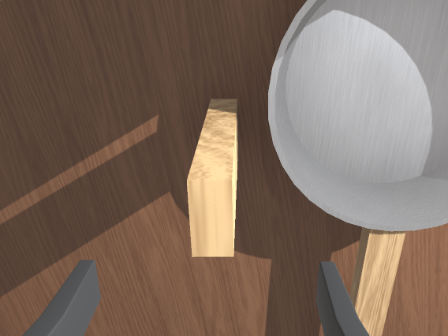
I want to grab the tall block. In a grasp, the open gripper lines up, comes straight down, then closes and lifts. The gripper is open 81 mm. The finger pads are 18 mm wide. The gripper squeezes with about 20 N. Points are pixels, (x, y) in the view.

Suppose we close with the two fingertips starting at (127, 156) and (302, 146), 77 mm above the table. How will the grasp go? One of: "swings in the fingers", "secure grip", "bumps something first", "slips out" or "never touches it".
secure grip
